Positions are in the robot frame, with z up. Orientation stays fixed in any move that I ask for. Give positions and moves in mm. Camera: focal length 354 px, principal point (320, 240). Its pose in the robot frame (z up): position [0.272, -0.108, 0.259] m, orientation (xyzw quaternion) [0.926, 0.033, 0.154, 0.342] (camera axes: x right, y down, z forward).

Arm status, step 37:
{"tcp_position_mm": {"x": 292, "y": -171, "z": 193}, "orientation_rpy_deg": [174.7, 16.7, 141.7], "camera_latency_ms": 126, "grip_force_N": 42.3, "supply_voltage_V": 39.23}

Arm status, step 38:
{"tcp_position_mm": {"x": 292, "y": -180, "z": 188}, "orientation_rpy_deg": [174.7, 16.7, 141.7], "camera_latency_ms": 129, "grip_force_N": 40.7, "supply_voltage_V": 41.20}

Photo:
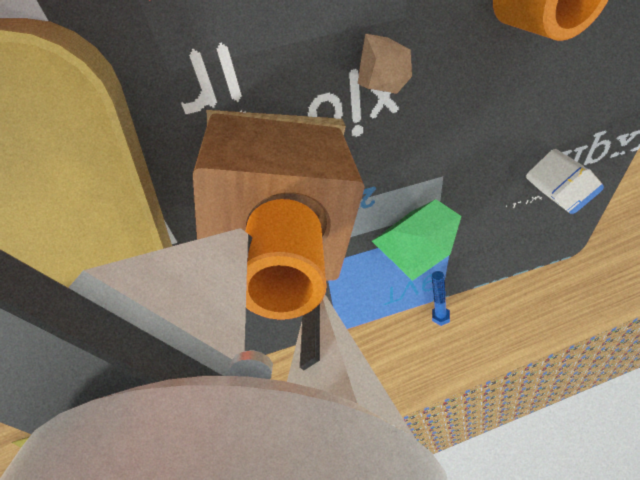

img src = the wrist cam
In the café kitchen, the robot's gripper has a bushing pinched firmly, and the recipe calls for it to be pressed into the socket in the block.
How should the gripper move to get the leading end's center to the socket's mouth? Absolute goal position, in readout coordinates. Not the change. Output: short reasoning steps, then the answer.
Now at {"x": 292, "y": -180, "z": 188}
Move by {"x": 2, "y": 0, "z": -2}
x: 292 + 2 = 294
y: -180 + 0 = -180
z: 188 - 2 = 186
Answer: {"x": 294, "y": -180, "z": 186}
